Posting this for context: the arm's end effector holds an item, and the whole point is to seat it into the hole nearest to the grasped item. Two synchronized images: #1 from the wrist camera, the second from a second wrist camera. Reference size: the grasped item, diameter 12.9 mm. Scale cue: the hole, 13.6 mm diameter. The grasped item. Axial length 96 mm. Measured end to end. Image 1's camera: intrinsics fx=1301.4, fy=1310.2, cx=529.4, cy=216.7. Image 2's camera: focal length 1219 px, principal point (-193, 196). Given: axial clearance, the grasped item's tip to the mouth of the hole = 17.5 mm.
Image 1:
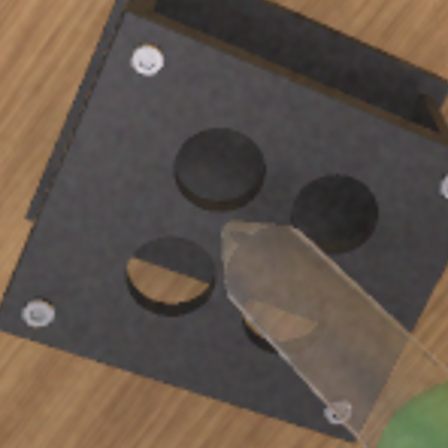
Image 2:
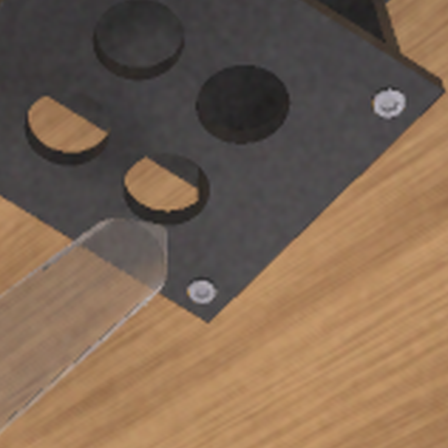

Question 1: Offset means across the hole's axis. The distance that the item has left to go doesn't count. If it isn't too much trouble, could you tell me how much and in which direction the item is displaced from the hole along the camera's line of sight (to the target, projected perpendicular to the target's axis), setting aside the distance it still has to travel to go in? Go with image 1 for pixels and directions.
2.5 mm away from the camera
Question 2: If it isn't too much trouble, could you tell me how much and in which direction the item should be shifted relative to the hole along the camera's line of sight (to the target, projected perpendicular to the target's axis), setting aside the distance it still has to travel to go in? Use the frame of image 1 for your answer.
2.5 mm toward the camera
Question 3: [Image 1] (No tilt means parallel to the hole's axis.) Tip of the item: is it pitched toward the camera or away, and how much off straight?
Toward, 6°
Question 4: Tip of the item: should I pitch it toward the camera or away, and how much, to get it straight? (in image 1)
Away, 6°
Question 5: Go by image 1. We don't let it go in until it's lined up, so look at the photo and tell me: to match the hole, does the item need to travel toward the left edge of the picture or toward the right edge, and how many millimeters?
Toward the left edge, 1.3 mm
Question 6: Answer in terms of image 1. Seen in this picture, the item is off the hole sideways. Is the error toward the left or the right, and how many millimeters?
Toward the right, 1.3 mm
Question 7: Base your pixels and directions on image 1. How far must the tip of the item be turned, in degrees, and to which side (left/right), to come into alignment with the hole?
23 degrees, right
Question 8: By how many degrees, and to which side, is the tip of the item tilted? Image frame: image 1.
23° to the left
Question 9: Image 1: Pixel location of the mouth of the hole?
(220, 170)
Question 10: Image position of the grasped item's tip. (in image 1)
(232, 231)
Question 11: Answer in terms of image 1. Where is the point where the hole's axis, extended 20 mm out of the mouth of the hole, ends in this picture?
(222, 221)
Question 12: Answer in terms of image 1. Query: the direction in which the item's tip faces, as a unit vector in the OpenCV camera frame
[-0.59, -0.42, 0.69]
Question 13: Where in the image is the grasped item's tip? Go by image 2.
(157, 233)
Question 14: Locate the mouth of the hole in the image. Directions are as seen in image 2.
(165, 190)
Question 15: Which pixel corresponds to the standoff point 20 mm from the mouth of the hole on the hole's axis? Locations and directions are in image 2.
(162, 258)
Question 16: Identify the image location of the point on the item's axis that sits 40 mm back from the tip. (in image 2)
(26, 340)
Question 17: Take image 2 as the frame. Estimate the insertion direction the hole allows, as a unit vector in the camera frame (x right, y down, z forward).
[0.26, -0.51, 0.82]
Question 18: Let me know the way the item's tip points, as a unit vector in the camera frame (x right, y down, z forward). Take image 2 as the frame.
[0.62, -0.31, 0.72]
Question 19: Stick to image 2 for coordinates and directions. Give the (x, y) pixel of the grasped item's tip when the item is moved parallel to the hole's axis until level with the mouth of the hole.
(160, 175)
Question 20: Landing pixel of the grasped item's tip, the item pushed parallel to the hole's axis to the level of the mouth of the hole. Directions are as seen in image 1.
(229, 186)
